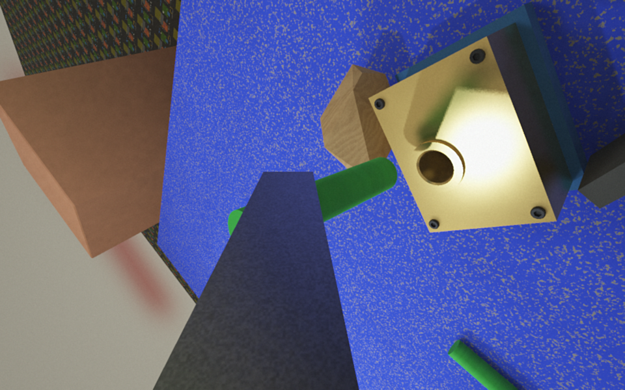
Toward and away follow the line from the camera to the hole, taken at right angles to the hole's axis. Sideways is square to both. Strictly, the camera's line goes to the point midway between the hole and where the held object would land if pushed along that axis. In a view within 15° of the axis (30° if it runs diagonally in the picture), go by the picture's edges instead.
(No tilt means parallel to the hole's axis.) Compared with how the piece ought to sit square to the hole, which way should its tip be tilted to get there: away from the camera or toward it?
Toward it
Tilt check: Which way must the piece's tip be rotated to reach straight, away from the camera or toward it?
The tip must be rotated 7° toward the camera.
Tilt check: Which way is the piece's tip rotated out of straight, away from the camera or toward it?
The tip is rotated 7° away from the camera.
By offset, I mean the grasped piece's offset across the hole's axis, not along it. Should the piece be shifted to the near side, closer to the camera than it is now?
Yes
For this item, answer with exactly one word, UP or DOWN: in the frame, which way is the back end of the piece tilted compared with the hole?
UP
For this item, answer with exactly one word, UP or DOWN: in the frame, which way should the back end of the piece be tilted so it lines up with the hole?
DOWN
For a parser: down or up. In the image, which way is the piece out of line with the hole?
up
